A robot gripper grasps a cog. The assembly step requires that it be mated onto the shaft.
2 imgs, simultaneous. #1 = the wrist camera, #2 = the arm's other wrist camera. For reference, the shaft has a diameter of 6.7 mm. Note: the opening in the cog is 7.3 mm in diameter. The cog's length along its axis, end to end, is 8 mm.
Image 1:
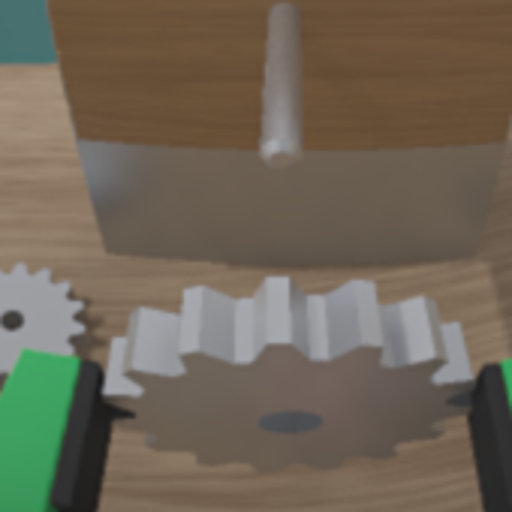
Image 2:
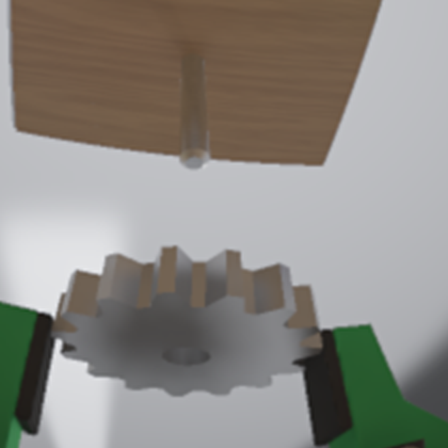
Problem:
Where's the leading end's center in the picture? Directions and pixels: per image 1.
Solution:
[288, 366]
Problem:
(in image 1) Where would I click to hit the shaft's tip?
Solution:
[281, 159]
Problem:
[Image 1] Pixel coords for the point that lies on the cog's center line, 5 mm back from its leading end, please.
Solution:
[290, 402]
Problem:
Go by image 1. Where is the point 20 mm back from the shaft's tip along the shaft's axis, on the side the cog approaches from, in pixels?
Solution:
[279, 260]
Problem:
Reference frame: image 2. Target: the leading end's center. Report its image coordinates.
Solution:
[187, 316]
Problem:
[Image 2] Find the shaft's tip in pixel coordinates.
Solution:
[194, 163]
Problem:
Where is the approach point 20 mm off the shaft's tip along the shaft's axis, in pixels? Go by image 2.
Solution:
[195, 235]
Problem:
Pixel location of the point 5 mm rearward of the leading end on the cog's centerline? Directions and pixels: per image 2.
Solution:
[186, 342]
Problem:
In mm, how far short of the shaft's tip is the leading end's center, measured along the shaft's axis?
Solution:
37.3 mm
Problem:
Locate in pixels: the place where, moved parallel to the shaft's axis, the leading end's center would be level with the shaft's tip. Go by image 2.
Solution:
[187, 165]
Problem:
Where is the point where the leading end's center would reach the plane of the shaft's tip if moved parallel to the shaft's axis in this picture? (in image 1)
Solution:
[290, 156]
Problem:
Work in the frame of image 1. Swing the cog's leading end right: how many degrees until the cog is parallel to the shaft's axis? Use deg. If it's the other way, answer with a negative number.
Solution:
2
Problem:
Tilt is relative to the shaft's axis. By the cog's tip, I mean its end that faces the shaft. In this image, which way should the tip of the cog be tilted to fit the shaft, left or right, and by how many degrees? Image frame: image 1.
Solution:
Right, 2 degrees
